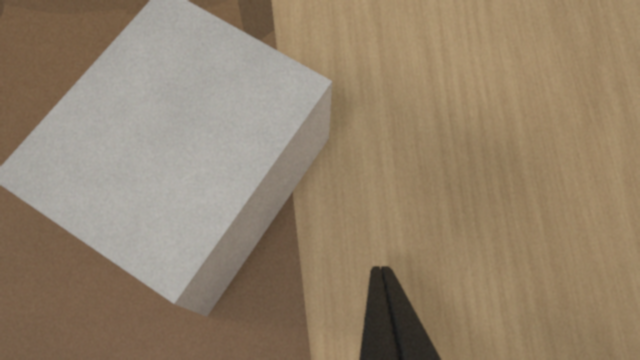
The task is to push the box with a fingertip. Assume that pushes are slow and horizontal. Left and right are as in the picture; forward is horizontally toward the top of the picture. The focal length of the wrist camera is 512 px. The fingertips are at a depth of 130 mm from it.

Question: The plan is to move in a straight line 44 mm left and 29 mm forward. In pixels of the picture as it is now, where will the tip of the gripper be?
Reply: (213, 164)

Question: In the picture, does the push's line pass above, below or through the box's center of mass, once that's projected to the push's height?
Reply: Through it

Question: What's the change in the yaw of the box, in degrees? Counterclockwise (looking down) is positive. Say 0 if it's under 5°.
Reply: 0

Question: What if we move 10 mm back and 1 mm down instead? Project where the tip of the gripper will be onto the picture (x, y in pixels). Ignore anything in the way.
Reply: (381, 312)

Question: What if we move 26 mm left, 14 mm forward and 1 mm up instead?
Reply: (279, 215)
